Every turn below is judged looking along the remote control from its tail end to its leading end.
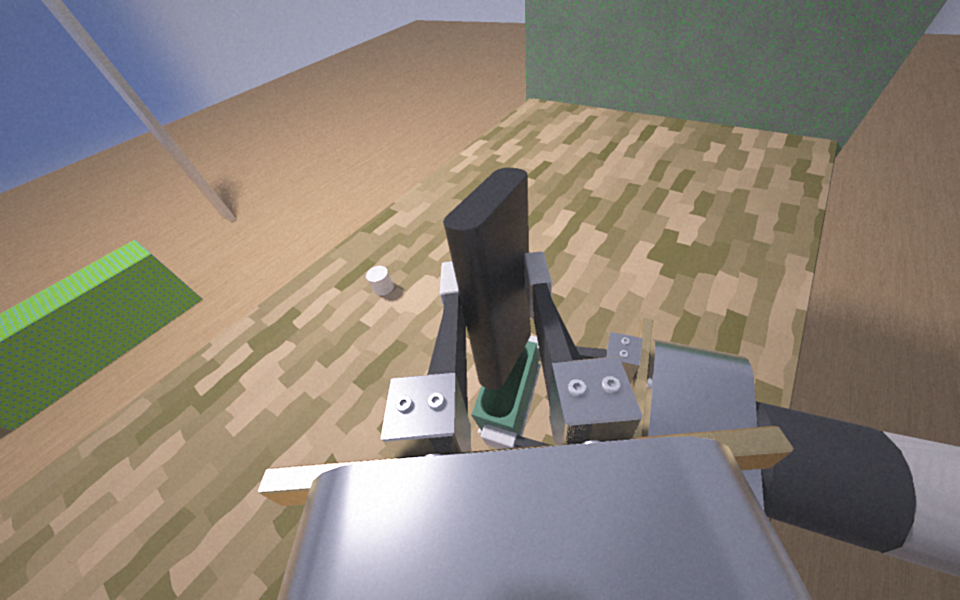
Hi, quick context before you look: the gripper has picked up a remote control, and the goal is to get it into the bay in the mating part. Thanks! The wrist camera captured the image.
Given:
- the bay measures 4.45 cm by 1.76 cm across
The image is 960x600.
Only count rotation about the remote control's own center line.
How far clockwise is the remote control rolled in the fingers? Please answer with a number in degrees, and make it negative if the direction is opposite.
32
